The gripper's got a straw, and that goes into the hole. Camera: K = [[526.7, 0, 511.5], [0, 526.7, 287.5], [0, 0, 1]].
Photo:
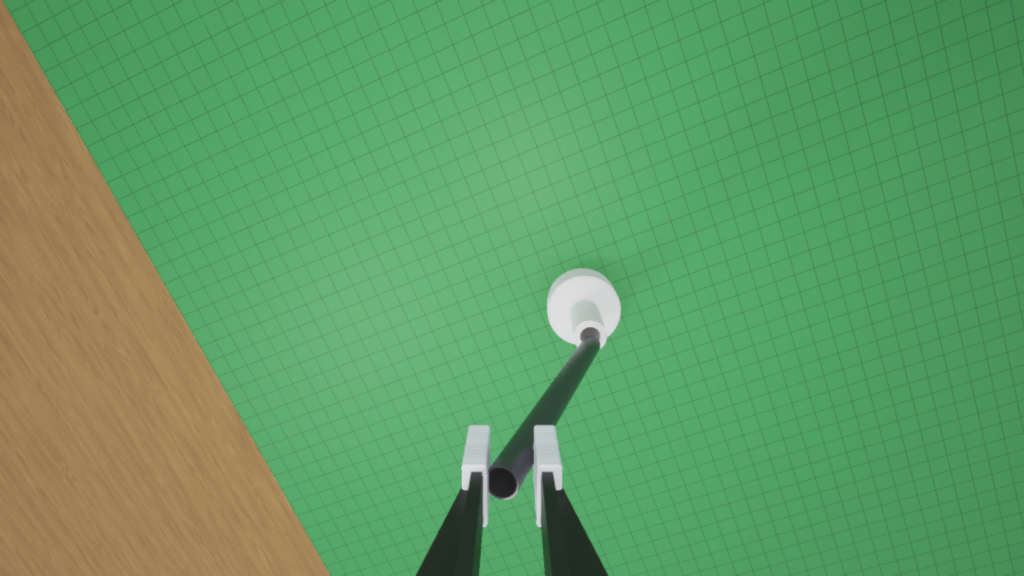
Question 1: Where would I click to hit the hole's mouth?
(590, 336)

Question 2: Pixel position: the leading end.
(591, 344)

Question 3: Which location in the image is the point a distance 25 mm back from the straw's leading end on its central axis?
(579, 362)

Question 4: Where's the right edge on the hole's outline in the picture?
(600, 334)

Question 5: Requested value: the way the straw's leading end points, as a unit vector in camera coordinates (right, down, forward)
[0.31, -0.16, 0.94]

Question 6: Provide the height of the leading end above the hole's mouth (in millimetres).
5.0

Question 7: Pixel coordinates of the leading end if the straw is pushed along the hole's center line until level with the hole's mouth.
(590, 340)

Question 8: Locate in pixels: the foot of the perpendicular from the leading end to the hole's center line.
(591, 340)

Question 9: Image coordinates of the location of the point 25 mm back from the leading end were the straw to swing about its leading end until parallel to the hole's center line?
(597, 369)

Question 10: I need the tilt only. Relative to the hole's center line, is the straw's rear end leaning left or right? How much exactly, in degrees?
13° left

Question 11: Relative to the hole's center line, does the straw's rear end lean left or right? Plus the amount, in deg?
13° left

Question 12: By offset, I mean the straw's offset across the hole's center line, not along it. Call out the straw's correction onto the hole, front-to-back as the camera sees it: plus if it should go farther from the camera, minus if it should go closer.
-1.6 mm

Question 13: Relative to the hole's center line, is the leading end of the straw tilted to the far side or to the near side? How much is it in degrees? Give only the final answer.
8° to the far side

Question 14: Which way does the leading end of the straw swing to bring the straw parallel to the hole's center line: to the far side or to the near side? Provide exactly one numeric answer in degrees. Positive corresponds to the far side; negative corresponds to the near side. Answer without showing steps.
-8
